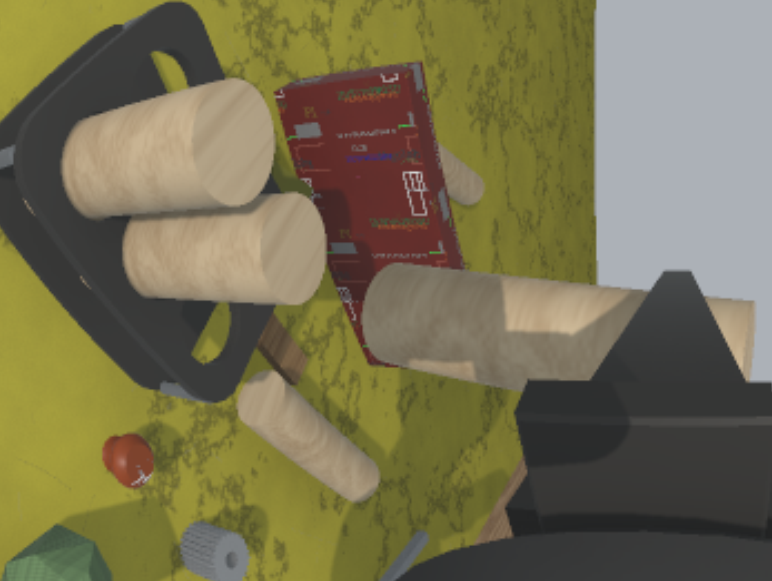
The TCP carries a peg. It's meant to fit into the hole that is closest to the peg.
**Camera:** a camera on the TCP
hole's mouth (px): (212, 320)
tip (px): (395, 313)
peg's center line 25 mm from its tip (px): (461, 324)
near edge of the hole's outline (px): (181, 318)
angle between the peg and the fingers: 78°
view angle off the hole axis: 42°
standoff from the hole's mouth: 84.2 mm
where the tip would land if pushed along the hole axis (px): (212, 304)
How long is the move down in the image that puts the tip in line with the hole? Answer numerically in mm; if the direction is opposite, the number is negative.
5.8
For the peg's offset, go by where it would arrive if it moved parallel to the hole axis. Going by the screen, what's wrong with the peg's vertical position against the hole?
It's high
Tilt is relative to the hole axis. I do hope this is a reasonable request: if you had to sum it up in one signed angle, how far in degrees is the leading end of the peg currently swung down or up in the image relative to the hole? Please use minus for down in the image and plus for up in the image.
+6°
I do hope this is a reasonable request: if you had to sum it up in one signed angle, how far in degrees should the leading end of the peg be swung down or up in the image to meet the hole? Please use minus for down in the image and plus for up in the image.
-6°
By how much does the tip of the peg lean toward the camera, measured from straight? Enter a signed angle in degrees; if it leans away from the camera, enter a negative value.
-10°
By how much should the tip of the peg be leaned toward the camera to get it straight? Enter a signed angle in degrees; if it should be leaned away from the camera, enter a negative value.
10°
